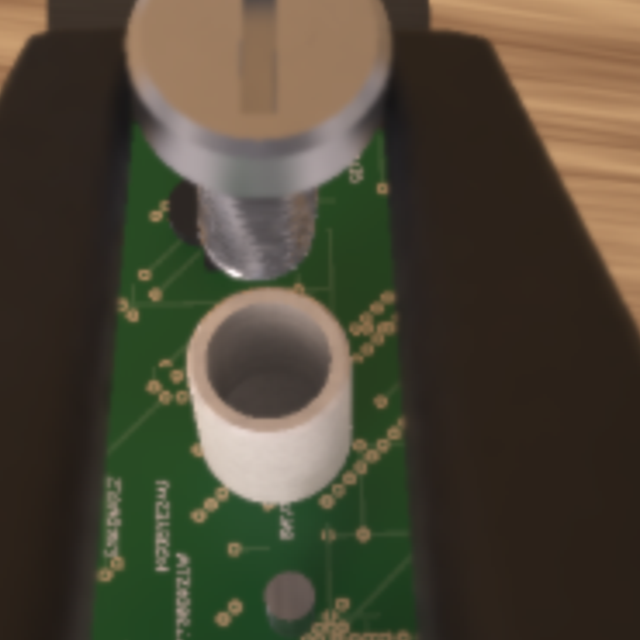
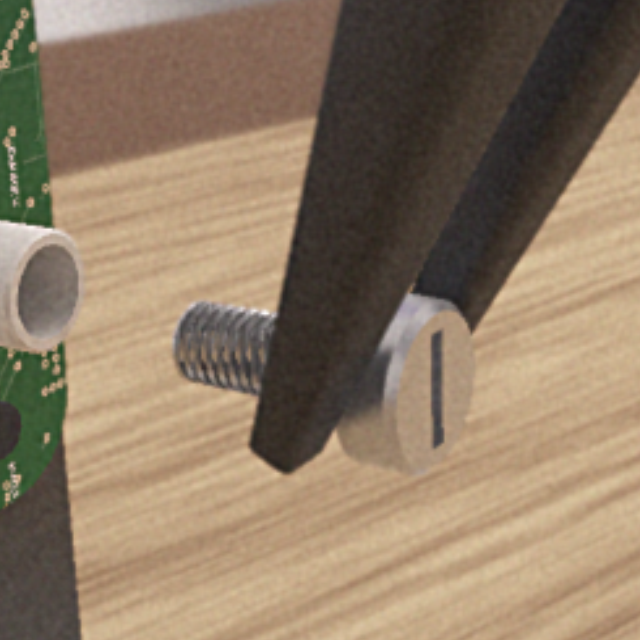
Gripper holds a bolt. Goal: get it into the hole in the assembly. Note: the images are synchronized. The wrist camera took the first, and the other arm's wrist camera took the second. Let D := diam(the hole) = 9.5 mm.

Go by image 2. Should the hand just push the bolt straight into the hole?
Not yet. Swing the bolt's back end 3° further from the camera, pivoting on its leading end. Move the bolt 2.0 mm toward the top of the picture and 0.9 mm nearer to the camera. Then slide it straight in.
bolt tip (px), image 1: (257, 230)
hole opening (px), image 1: (268, 359)
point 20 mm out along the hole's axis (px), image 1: (255, 243)
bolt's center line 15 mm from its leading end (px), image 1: (258, 125)
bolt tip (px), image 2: (195, 340)
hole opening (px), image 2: (48, 291)
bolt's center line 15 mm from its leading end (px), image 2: (330, 368)
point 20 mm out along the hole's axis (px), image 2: (216, 322)
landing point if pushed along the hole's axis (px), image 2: (50, 313)
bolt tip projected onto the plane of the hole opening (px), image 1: (268, 332)

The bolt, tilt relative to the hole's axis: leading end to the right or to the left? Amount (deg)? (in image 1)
3° left

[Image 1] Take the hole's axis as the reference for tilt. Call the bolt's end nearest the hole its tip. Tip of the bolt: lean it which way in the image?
Right
